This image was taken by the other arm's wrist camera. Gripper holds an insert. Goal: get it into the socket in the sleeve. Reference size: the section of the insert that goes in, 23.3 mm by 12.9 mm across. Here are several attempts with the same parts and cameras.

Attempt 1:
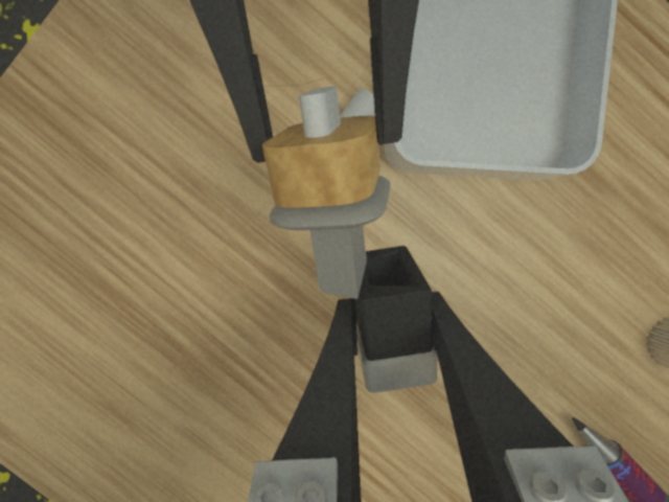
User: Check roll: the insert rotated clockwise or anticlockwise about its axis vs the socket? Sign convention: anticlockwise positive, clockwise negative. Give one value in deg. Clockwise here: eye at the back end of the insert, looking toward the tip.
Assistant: -15

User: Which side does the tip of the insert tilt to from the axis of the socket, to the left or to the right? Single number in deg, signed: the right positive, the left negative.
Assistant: 0

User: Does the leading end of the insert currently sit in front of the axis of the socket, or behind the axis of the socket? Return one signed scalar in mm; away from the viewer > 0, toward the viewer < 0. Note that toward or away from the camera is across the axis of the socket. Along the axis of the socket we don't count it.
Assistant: -7.7
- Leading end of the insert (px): (343, 280)
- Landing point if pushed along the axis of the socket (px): (344, 284)

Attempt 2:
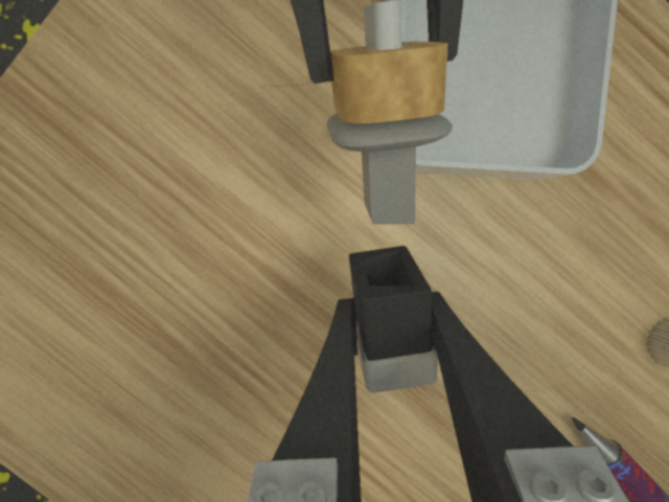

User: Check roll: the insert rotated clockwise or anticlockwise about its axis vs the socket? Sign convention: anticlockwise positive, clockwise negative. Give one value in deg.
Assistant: 0

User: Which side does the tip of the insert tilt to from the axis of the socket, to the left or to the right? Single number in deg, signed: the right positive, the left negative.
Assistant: -2

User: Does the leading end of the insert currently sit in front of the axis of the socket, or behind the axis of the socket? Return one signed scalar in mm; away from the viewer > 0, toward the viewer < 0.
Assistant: 2.9
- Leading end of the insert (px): (386, 212)
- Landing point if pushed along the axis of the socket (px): (390, 265)
